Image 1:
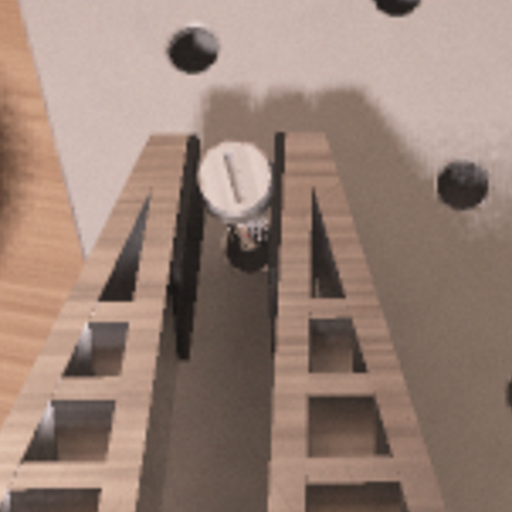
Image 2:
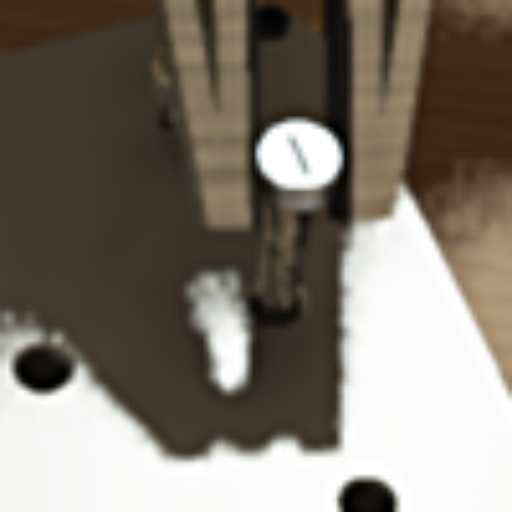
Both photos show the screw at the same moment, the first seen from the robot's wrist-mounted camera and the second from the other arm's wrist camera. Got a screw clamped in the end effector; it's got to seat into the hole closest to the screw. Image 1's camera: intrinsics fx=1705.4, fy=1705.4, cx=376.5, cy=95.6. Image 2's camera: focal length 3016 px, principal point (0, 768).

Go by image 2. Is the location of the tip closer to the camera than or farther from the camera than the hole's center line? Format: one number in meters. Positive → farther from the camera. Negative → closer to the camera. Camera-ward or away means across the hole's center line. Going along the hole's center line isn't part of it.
-0.0006
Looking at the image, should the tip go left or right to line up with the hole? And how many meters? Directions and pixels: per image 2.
0.0001 m left
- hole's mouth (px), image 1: (250, 245)
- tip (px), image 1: (249, 232)
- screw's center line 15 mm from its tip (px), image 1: (238, 192)
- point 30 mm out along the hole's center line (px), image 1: (230, 156)
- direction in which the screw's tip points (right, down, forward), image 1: [0.00, 0.33, 0.94]
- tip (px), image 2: (278, 290)
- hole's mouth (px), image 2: (274, 302)
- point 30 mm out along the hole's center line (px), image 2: (305, 103)
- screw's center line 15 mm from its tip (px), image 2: (293, 191)
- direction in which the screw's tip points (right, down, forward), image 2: [-0.01, 0.46, 0.89]
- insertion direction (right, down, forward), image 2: [-0.01, 0.44, 0.90]
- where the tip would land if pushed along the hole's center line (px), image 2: (275, 307)
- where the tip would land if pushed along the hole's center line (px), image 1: (250, 240)
